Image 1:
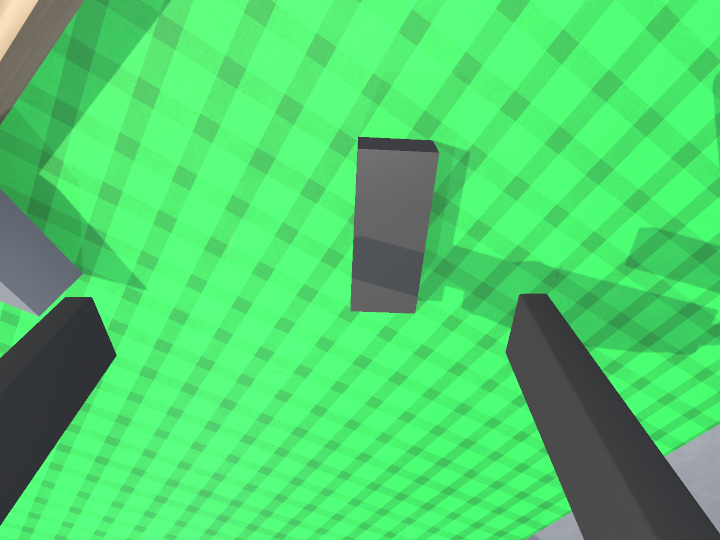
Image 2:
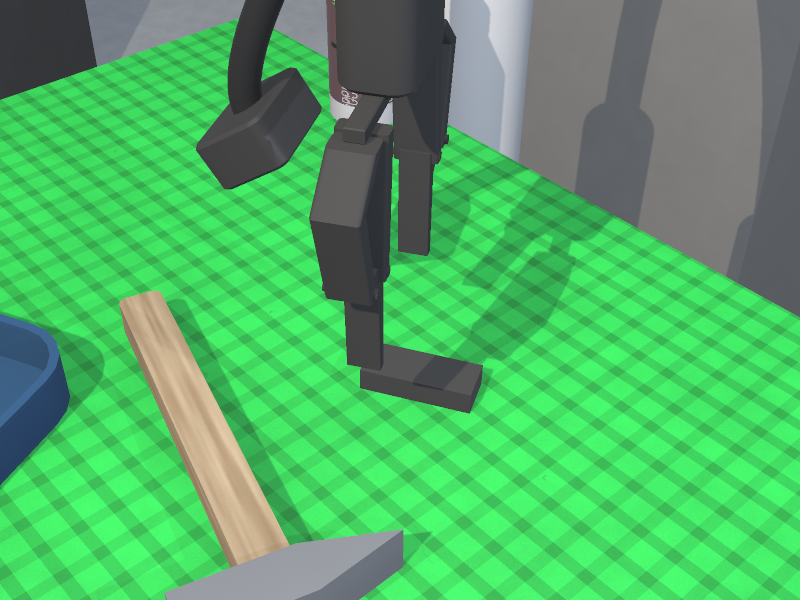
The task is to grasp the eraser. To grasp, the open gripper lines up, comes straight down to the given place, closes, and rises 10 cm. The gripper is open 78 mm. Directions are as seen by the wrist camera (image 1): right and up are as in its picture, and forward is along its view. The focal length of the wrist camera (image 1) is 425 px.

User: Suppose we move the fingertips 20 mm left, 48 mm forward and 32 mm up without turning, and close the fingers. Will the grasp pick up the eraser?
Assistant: No.

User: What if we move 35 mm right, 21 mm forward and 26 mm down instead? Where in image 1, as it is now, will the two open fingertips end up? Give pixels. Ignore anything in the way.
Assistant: (302, 422) and (627, 420)
